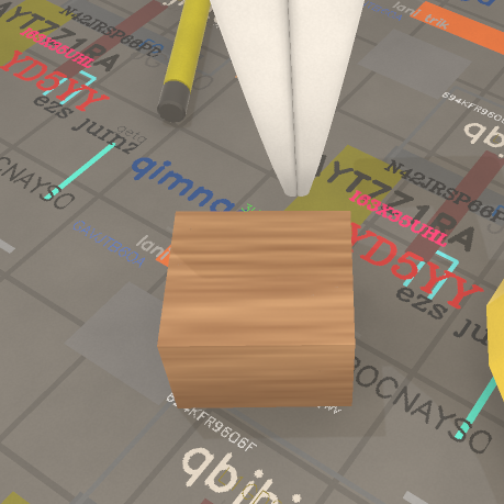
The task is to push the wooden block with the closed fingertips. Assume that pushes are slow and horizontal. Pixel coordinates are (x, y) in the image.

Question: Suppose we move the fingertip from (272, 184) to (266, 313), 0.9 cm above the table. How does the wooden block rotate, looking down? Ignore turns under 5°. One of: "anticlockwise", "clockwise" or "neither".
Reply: neither
